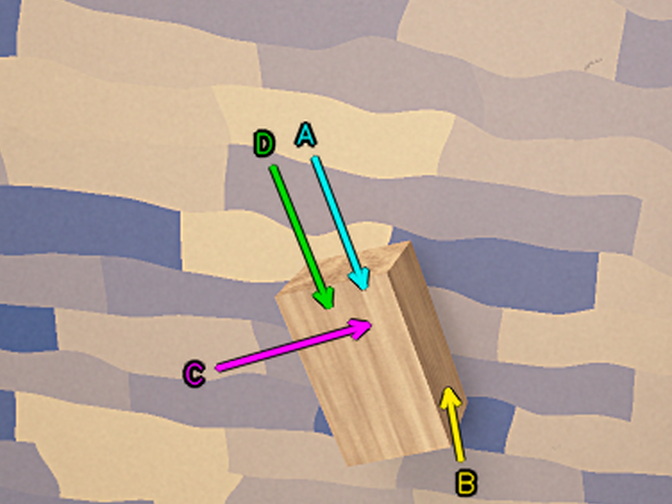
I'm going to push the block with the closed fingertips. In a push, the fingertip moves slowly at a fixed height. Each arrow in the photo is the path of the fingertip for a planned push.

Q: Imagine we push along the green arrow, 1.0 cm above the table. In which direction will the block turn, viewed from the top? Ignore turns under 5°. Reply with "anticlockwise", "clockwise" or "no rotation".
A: anticlockwise
